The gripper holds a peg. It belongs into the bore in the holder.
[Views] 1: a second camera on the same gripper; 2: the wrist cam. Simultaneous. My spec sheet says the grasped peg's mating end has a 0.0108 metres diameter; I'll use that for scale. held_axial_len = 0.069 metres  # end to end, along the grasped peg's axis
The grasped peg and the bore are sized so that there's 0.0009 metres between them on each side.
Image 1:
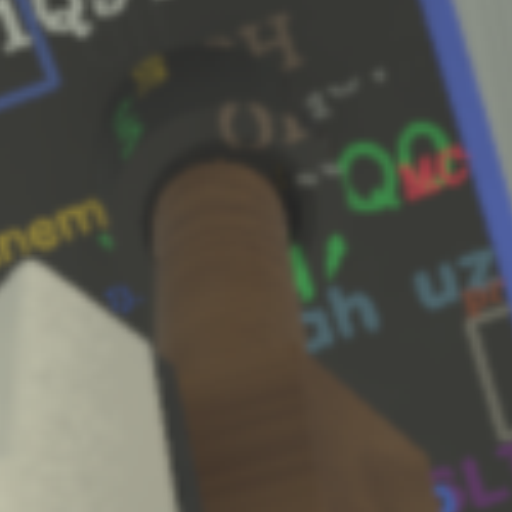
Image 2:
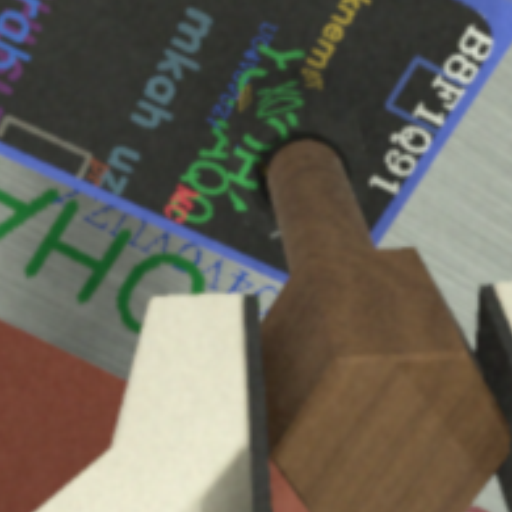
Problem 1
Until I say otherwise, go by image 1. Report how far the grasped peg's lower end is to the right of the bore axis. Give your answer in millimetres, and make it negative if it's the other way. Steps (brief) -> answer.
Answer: Tip at x=218, y=223, bore at x=229, y=220
Gap along the axis ≈ 0.6 mm
Pushed straight in, it lands at x=218, y=220
Its miss has a component of 11.3 px to the left
Scale that way ≈ 11.99 px/mm
Offset = 11.3 / 11.99 = 0.9 mm
So: -0.9

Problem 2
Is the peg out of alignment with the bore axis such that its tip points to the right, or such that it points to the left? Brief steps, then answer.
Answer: Tip at x=218, y=223
30 mm back along its center line: x=235, y=385
If it were straight, that would be at x=271, y=379
The difference has a component of 35.7 px to the left
At about 14.33 px/mm, that's 35.7 / 14.33 = 2.5 mm
Its tail end leans asin(2.5 / 30) = 5° that way, so its tip points to the right
So: right

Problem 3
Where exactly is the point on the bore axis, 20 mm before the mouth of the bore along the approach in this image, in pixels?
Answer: x=263, y=317

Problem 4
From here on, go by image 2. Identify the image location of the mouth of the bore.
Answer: x=299, y=179

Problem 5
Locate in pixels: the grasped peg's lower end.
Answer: x=305, y=176

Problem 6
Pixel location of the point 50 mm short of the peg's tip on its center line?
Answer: x=362, y=348

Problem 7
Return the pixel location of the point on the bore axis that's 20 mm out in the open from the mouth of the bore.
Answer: x=309, y=245

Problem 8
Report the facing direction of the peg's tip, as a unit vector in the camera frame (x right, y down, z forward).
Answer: [-0.13, -0.46, 0.88]

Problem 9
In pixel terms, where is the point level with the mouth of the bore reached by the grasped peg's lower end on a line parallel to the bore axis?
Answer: x=305, y=175

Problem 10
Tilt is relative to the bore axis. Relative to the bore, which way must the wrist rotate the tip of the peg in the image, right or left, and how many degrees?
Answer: Right, 4 degrees
